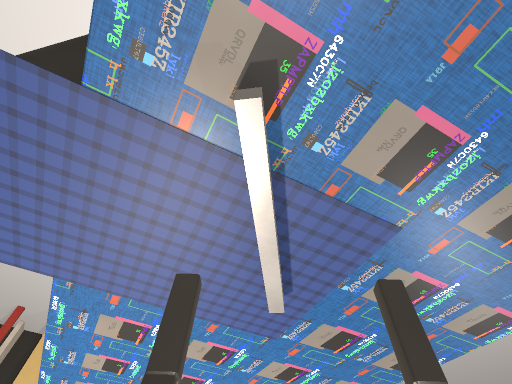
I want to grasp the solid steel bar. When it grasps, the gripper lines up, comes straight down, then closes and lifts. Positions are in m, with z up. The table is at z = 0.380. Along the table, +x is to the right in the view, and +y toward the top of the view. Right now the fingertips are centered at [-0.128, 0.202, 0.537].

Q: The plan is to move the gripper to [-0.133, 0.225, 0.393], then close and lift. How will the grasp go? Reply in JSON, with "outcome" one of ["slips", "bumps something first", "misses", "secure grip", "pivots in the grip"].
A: {"outcome": "pivots in the grip"}

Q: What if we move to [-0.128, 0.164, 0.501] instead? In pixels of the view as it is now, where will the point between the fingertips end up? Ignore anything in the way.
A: [279, 269]

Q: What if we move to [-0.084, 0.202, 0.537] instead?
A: [404, 287]
